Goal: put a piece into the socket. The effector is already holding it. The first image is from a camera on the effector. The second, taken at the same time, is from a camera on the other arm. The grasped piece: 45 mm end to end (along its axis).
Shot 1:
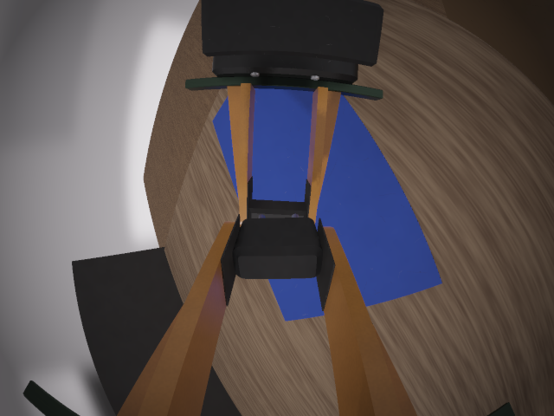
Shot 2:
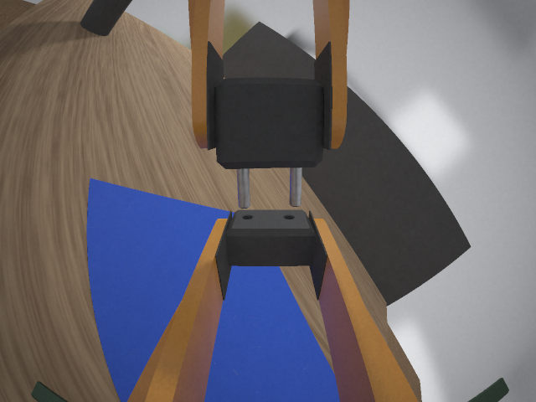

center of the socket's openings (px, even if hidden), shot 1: [278, 232]
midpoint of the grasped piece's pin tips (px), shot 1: [278, 217]
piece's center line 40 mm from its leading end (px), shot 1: [277, 259]
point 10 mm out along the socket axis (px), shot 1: [278, 240]
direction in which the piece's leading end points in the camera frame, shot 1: [0.01, -0.40, 0.92]
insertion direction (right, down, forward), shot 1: [0.02, -0.40, 0.92]
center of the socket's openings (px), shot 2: [268, 217]
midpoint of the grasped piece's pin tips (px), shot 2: [269, 206]
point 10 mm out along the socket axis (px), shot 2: [268, 196]
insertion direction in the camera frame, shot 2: [0.00, 0.95, 0.31]
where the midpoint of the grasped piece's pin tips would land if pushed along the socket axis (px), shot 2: [269, 232]
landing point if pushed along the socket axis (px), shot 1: [278, 209]
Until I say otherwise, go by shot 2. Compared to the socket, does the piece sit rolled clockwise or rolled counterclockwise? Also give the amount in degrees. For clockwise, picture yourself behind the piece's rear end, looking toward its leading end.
counterclockwise, 4 deg
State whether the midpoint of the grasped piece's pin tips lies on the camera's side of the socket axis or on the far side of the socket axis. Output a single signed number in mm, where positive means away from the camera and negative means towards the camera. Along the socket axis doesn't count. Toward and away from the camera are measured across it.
-16.0
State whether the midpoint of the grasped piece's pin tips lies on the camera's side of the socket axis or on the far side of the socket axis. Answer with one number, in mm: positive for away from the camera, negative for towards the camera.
-16.0
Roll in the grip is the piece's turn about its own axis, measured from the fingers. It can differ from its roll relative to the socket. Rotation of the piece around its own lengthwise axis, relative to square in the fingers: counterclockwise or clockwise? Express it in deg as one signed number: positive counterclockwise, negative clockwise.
4
